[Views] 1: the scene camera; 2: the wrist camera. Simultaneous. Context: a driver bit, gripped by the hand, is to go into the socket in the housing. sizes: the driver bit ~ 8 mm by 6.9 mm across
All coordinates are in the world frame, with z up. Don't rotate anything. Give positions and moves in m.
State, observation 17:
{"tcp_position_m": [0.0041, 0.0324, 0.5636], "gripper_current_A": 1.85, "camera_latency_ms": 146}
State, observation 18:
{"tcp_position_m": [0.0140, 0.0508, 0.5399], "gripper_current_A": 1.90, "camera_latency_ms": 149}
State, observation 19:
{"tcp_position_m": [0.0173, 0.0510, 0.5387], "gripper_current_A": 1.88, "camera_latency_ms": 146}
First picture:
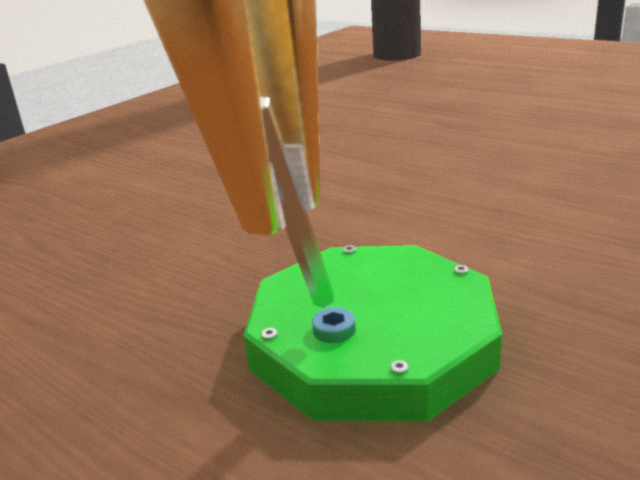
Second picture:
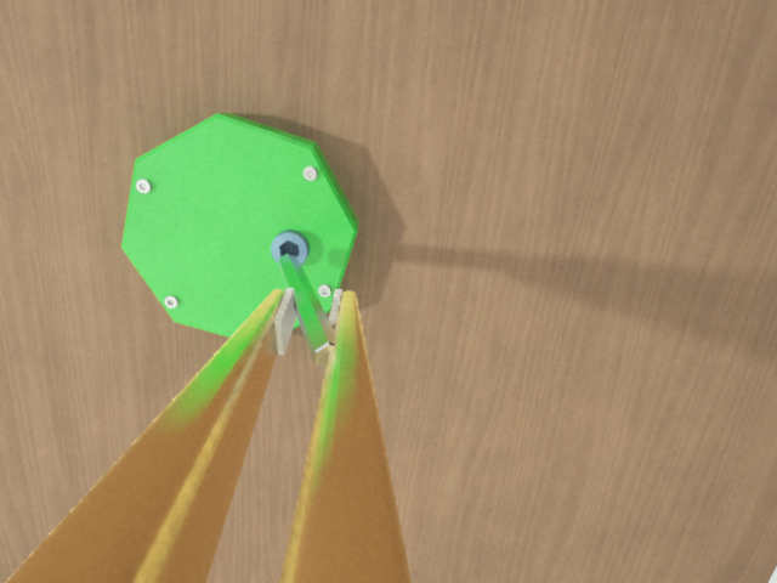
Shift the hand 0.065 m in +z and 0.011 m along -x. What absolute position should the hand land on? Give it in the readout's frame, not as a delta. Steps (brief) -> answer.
Now at [0.0173, 0.0510, 0.5387]
Move by [-0.0110, 0.0000, 0.0650]
x: 0.0173 - 0.0110 = 0.0063
y: 0.0510 + 0.0000 = 0.0510
z: 0.5387 + 0.0650 = 0.6037
Final answer: [0.0063, 0.0510, 0.6037]
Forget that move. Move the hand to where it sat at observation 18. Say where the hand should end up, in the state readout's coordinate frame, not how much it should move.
[0.0140, 0.0508, 0.5399]
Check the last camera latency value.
146 ms
